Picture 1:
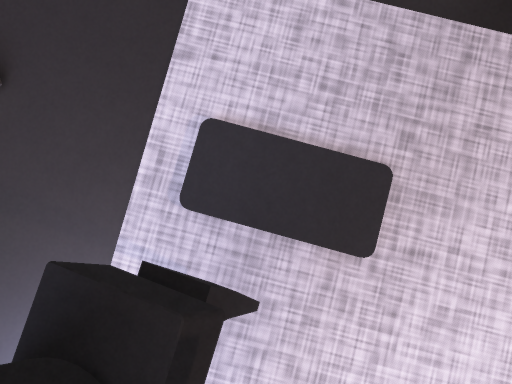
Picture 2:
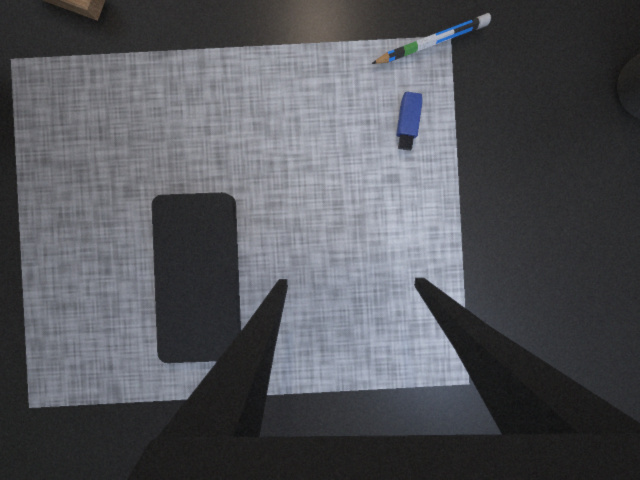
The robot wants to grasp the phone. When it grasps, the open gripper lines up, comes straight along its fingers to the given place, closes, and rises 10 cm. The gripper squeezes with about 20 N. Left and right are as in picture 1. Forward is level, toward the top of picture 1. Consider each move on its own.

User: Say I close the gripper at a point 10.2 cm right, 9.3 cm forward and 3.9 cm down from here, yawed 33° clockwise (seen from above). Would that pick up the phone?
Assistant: No

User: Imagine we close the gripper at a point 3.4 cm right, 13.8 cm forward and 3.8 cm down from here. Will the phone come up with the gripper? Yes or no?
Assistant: Yes

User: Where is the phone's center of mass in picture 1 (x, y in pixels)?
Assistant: (285, 187)
